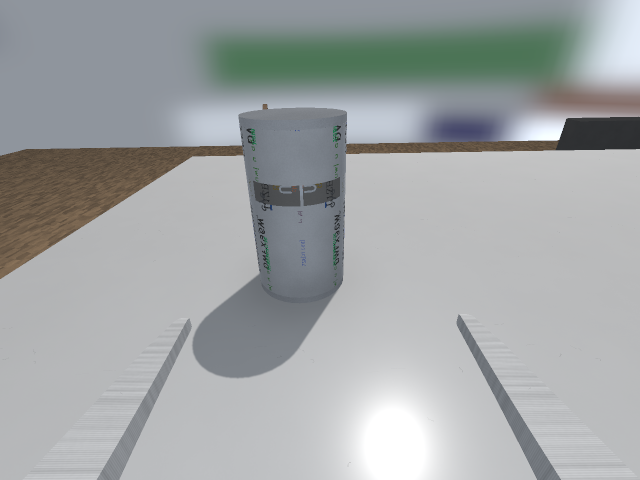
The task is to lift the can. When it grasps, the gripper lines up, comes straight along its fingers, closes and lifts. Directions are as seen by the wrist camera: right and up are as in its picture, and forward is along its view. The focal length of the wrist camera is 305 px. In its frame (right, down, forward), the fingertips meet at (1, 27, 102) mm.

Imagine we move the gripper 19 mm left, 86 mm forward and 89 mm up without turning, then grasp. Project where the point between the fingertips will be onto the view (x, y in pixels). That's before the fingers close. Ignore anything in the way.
(290, 139)

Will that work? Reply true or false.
true
